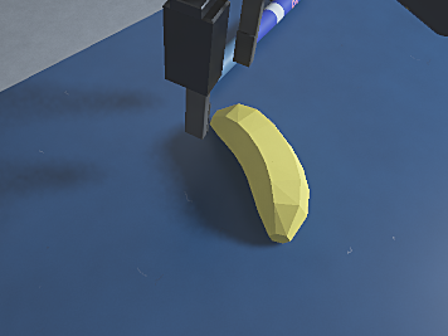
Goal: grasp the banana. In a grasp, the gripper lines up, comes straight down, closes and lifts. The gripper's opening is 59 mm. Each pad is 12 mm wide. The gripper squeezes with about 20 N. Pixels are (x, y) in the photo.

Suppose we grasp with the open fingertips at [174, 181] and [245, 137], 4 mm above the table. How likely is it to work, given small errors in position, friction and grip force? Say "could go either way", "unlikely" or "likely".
unlikely
